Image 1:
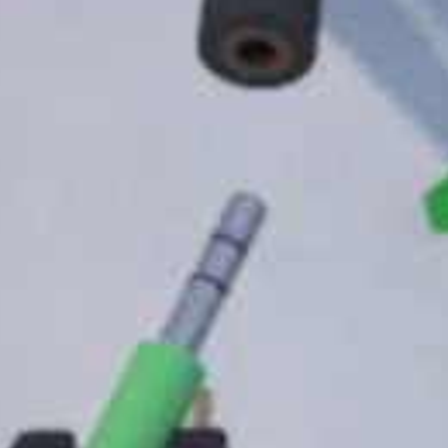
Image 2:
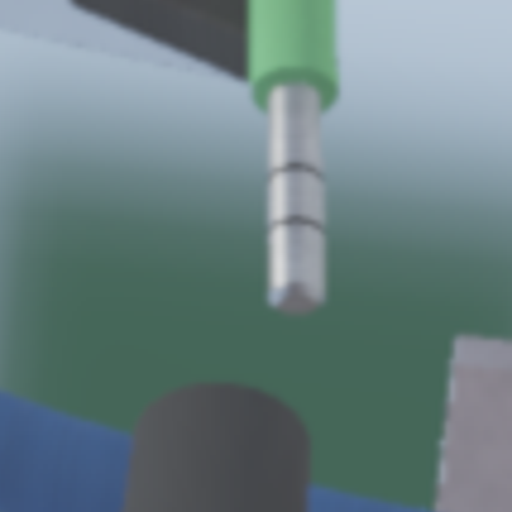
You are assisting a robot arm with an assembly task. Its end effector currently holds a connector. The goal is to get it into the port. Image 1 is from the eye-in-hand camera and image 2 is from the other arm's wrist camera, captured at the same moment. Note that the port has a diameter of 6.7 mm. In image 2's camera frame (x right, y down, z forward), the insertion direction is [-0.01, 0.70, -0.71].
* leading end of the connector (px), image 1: [251, 201]
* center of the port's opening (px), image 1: [256, 52]
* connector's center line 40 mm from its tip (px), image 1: [142, 419]
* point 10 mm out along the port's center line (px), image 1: [251, 103]
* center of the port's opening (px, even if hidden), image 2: [222, 444]
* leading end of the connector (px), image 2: [296, 304]
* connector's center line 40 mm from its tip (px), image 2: [294, 28]
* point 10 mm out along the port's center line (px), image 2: [227, 379]
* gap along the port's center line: 23.0 mm
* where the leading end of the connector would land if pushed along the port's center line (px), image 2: [289, 446]
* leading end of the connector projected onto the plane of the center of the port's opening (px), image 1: [262, 82]
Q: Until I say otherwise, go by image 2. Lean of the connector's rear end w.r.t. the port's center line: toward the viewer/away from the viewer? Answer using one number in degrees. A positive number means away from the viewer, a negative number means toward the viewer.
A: -17
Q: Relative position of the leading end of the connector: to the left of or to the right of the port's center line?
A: right
